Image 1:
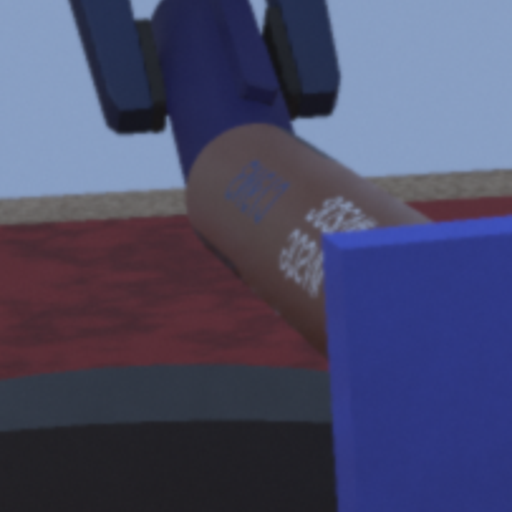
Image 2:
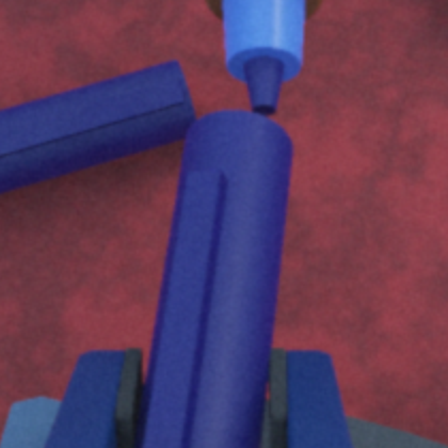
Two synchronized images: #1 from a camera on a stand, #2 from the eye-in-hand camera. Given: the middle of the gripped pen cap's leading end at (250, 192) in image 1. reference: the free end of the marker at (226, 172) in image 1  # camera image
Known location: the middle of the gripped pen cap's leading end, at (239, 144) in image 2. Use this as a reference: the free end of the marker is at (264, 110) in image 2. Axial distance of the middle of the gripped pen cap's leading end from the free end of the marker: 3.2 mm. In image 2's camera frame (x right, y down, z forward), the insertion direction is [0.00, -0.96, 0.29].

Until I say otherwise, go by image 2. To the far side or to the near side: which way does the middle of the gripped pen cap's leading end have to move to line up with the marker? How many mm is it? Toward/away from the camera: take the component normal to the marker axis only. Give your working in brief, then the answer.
Image 2: leading end at (239, 144), marker at (264, 110)
Image 1: leading end at (250, 192), marker at (226, 172)
Let g be the gap along the axis, d the offset away from image 2's camera, and s the offset to the right in image 2
s ≈ -3.1 mm
In image 2 it looks 4.2 mm out along the axis: 0.88 g + 0.47 d + 0.01 s = 4.2
In image 1 it looks -3.4 mm out along the axis: 0.25 g - 0.65 d + 0.72 s = -3.4
Solving: g = 3.2 mm, d = 3.0 mm
Answer: Near side, 3.0 mm

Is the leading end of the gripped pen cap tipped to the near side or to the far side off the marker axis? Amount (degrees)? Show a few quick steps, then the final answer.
If it were straight, the gripped pen cap would be seen about 64° from end-on
It's seen about 51° from end-on
Its rear end leans 64 - 51 = 13° to the near side, so its leading end points to the far side
Answer: Far side, 13 degrees

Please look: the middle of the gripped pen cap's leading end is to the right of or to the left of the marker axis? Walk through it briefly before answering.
Leading end at (239, 144), marker at (264, 110)
Gap along the axis ≈ 3.2 mm
Pushed straight on, it lands at (239, 121)
Its miss has a component of 24.3 px left
Scale that way ≈ 7.94 px/mm
Offset = 24.3 / 7.94 = 3.1 mm
Answer: Left

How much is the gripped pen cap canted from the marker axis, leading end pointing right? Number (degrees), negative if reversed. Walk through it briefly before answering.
Leading end at (239, 144)
30 mm back along its center line: (211, 349)
If it were straight, that would be at (238, 373)
The difference has a component of 26.1 px left
At about 8.59 px/mm, that's 26.1 / 8.59 = 3.0 mm
Its rear end leans asin(3.0 / 30) = 6° that way, so its leading end points right
Answer: +6
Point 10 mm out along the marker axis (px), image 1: (209, 159)
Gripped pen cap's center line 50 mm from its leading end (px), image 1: (206, 40)
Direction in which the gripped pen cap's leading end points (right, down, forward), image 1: [0.03, 0.34, -0.94]
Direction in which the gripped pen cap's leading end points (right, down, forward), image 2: [0.10, -0.86, 0.50]
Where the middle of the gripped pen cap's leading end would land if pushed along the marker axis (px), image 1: (256, 197)
